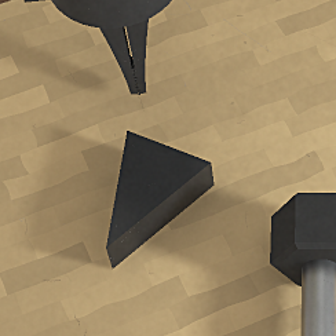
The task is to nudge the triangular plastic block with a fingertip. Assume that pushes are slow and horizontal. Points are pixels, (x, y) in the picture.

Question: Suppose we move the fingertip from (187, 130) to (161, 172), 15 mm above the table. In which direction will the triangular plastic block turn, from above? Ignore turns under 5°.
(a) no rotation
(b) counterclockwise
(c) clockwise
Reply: a
